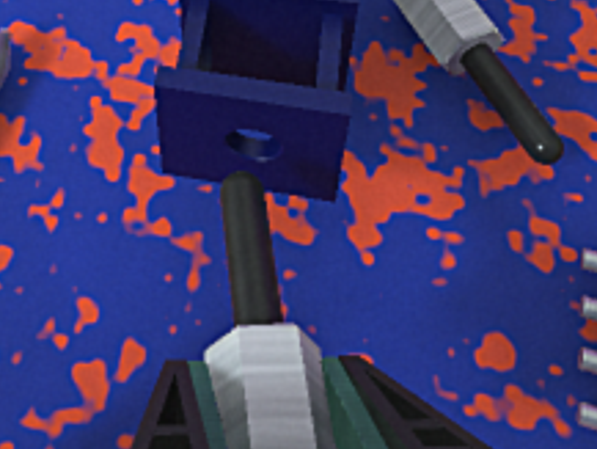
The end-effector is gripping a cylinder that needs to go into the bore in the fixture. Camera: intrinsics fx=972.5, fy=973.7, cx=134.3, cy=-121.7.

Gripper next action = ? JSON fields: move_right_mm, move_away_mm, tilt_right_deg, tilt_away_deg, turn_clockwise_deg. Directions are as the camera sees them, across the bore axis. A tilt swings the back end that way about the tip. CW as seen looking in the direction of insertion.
{"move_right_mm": 1.2, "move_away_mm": 3.6, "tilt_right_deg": -14, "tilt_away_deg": 7, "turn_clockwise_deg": 0}
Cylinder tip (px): [239, 174]
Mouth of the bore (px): [252, 145]
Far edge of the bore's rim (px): [250, 158]
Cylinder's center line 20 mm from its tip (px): [257, 313]
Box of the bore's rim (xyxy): [226, 131, 279, 159]
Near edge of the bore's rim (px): [254, 132]
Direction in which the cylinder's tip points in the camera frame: [-0.03, -0.64, 0.77]
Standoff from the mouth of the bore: 6.9 mm
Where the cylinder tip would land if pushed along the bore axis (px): [246, 132]
